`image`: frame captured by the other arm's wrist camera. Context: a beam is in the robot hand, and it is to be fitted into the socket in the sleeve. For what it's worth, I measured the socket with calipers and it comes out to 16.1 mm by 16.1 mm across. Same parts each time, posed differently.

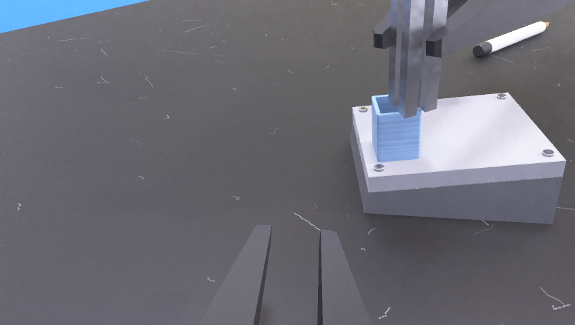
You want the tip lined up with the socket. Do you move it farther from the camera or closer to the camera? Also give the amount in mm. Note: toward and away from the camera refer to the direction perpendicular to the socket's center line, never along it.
farther, 5 mm
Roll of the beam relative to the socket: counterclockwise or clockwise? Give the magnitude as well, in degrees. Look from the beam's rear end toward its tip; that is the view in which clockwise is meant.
counterclockwise, 18°
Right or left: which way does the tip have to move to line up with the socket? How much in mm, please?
left, 7 mm
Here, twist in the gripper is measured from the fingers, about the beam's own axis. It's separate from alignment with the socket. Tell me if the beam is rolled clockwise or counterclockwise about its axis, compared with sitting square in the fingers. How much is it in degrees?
clockwise, 32°
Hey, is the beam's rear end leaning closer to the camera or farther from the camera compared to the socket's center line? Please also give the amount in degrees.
closer, 10°
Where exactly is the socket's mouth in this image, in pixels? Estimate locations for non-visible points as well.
(395, 103)

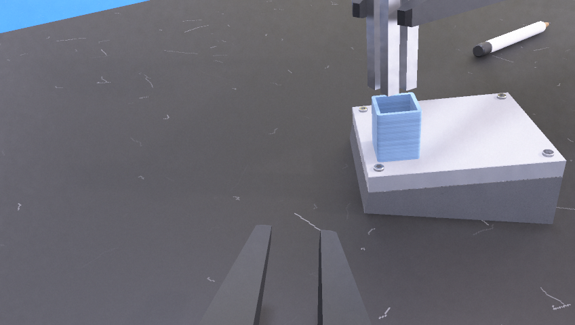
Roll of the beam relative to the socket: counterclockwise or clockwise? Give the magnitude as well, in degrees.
counterclockwise, 27°
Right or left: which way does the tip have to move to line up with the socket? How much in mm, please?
right, 2 mm
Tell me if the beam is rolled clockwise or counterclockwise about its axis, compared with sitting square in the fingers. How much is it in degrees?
clockwise, 19°
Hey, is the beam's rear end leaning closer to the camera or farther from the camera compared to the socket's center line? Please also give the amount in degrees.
farther, 3°
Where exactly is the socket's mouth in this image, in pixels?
(395, 103)

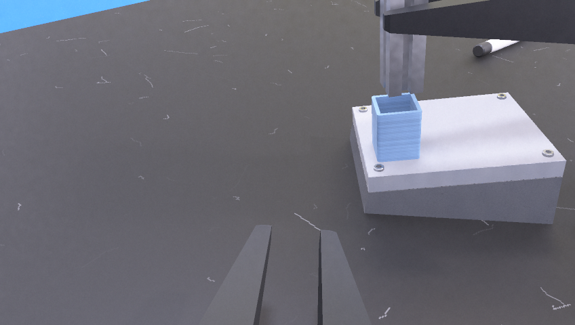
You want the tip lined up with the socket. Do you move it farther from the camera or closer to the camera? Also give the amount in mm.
closer, 3 mm
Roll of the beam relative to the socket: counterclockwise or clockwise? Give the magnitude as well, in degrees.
counterclockwise, 6°
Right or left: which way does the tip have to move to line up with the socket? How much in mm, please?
left, 2 mm
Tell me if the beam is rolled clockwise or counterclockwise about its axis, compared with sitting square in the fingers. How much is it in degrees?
counterclockwise, 4°
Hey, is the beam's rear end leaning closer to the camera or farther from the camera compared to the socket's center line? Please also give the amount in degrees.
closer, 2°
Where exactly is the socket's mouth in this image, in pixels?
(395, 103)

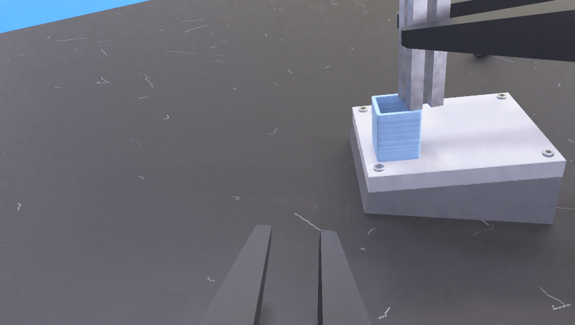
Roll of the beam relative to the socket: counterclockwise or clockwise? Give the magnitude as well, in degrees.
counterclockwise, 10°
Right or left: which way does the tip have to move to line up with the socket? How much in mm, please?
left, 10 mm
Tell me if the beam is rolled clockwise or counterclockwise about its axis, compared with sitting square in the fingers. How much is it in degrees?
counterclockwise, 15°
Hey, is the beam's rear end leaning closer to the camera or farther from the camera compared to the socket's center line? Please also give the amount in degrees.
closer, 1°
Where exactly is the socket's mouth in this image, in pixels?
(395, 103)
